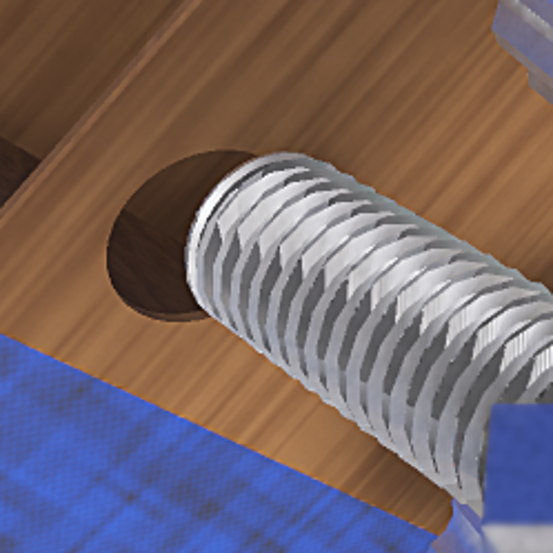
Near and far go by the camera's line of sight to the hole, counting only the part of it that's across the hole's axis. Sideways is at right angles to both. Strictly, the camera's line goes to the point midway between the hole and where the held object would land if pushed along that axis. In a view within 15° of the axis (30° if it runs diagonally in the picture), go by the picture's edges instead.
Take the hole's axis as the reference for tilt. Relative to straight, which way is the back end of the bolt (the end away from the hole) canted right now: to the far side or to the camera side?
Camera side
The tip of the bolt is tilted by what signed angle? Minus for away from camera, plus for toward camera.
-2°
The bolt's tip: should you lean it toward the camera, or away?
toward
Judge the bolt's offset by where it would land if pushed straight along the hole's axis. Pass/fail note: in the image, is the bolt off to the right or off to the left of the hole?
Off to the right
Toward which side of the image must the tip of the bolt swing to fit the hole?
Right
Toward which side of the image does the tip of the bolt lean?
Left
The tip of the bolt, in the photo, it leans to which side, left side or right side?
left
